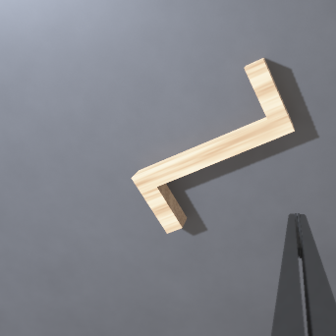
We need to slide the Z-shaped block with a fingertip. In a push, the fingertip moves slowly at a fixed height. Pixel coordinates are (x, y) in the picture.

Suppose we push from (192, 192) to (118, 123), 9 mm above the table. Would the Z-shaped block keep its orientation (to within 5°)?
No
